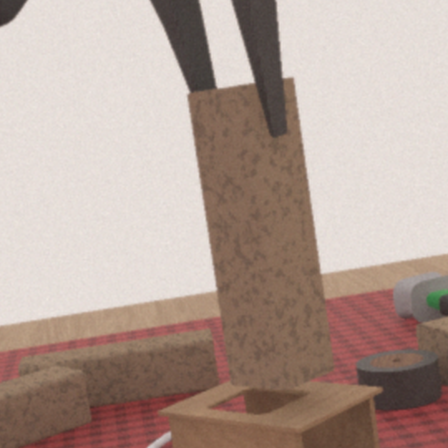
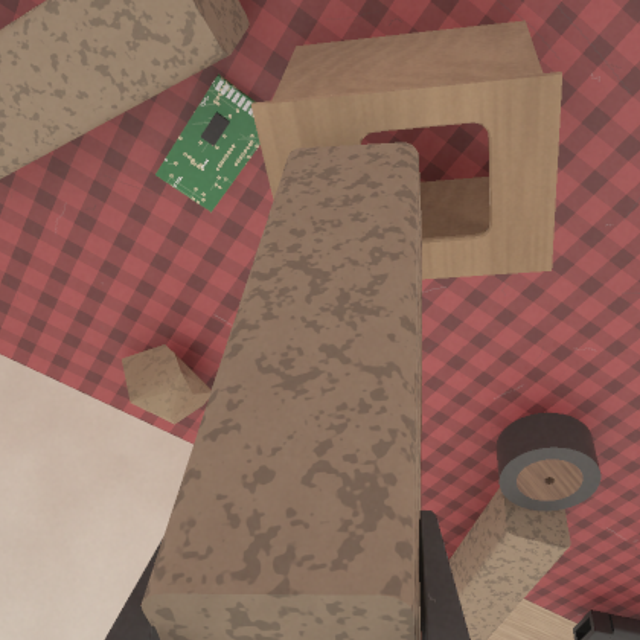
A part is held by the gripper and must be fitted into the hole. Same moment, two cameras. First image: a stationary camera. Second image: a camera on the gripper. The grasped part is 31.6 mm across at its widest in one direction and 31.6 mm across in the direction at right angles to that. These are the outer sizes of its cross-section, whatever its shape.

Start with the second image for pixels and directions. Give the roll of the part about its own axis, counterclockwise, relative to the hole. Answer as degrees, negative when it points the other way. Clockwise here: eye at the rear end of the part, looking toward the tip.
-2.3

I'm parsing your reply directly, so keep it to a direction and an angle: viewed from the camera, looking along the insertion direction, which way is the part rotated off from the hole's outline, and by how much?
clockwise 2.3°

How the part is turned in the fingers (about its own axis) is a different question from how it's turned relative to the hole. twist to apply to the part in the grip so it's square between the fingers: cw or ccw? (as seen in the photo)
cw

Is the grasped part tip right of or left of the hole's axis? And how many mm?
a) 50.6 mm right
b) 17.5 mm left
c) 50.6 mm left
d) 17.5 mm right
b

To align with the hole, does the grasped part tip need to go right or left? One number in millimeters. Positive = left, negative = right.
-17.5
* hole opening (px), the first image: (258,399)
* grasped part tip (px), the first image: (282,376)
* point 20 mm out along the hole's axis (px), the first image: (251,352)
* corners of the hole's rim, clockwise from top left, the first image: (203,408), (253,386), (313,391), (263,414)
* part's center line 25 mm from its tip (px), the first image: (273,315)
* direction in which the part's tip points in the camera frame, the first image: [0.16, 0.98, 0.15]
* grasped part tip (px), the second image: (357,205)
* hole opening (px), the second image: (427,187)
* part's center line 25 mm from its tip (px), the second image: (349,261)
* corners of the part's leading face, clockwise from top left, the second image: (284,148), (418,141), (422,256), (304,261)
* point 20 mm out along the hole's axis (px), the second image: (427,227)
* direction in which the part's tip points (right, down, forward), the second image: [0.06, -0.66, 0.75]
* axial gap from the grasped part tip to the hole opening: 11.9 mm
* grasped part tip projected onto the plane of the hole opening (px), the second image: (360,183)
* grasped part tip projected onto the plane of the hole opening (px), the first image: (286,405)
